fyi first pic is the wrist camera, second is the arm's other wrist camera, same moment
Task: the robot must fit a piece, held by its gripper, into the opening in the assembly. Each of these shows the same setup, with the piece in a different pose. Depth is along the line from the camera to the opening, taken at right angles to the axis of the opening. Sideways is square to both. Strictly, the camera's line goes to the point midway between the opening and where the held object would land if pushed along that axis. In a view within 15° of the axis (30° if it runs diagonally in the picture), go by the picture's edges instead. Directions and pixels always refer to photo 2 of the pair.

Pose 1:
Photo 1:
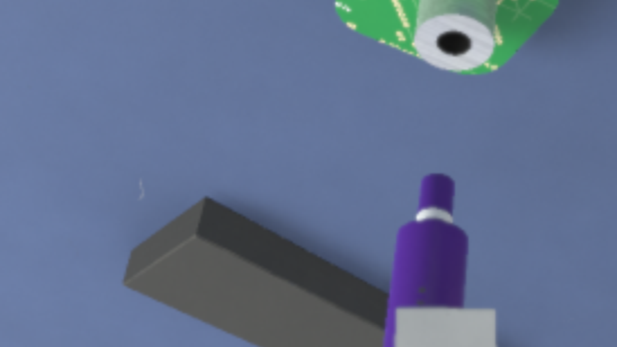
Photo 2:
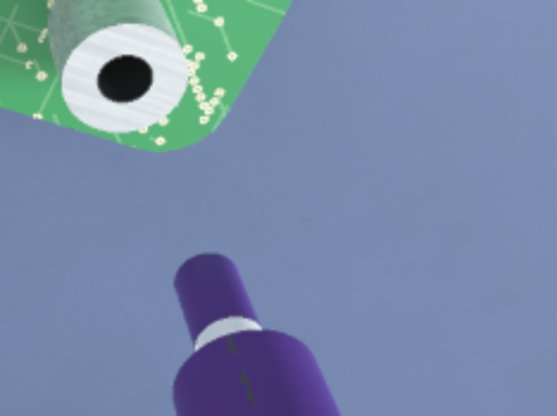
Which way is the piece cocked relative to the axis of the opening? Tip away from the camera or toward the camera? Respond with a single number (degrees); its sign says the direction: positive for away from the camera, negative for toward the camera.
0
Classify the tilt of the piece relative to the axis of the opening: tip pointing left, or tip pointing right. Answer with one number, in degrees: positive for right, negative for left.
0
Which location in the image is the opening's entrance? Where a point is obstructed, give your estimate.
[125, 79]

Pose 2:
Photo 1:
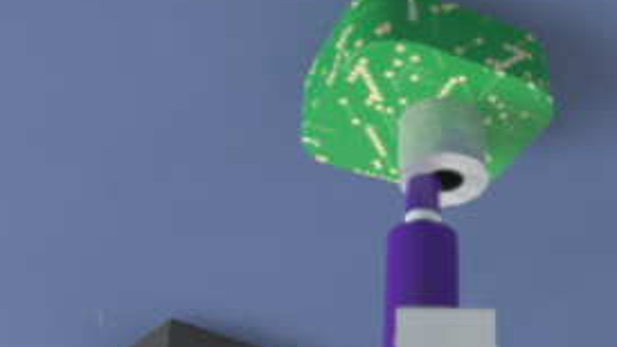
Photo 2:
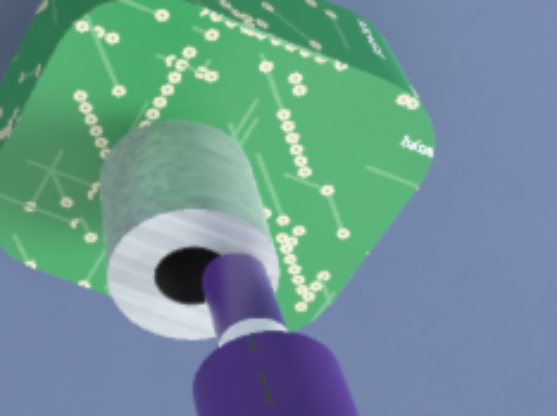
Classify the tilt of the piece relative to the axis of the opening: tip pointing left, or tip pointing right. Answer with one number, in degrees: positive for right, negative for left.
-3
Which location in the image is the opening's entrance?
[192, 276]
